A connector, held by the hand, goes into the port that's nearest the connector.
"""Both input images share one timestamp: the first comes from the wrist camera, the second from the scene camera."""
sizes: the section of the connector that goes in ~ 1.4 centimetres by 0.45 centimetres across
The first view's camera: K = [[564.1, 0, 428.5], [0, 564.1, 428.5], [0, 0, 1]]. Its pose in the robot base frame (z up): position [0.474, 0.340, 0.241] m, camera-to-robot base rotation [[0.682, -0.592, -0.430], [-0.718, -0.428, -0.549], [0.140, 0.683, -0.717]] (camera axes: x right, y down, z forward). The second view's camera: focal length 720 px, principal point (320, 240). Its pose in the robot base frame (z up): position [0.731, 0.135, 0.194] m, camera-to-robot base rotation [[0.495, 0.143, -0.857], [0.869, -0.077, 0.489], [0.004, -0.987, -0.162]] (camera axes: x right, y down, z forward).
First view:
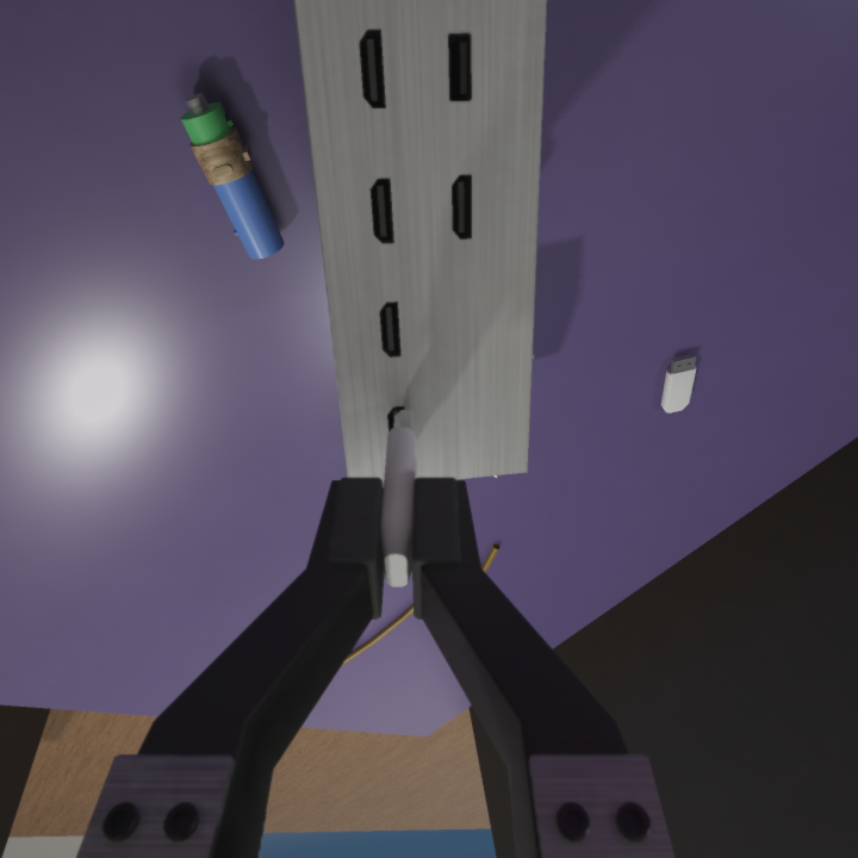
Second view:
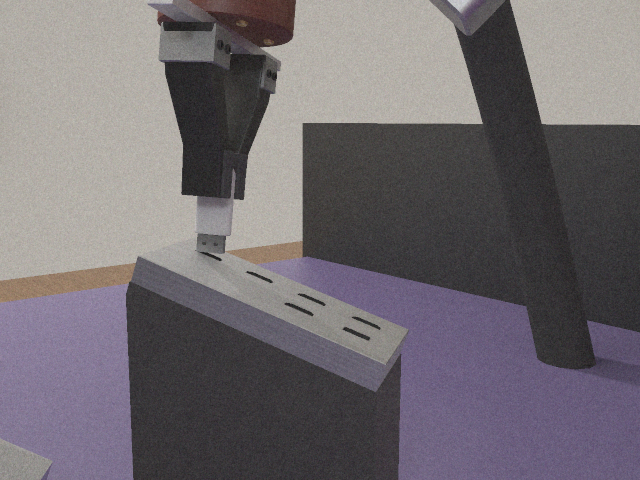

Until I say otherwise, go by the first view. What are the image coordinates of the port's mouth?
(397, 430)

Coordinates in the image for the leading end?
(403, 429)

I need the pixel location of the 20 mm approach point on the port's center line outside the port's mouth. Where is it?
(404, 464)

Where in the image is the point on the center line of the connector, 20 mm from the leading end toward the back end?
(400, 483)

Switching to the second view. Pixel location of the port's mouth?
(209, 255)

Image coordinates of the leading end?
(211, 252)

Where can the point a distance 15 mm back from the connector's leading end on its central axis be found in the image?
(213, 222)

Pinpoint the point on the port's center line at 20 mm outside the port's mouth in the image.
(220, 217)

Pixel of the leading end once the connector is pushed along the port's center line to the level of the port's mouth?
(210, 256)

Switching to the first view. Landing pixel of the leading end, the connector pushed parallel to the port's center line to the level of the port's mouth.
(402, 426)

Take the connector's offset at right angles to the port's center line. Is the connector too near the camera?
Yes

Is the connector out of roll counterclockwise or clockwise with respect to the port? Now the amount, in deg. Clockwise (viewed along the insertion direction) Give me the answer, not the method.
1° clockwise

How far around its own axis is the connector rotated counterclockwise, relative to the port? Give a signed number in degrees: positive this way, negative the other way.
-1

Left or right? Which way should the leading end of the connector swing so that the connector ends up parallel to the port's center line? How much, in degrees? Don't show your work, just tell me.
10° left

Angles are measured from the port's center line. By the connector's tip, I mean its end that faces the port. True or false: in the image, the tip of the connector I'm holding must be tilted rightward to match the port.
False

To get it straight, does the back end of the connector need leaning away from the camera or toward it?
Toward the camera

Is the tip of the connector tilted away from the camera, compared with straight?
No

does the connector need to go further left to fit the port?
yes
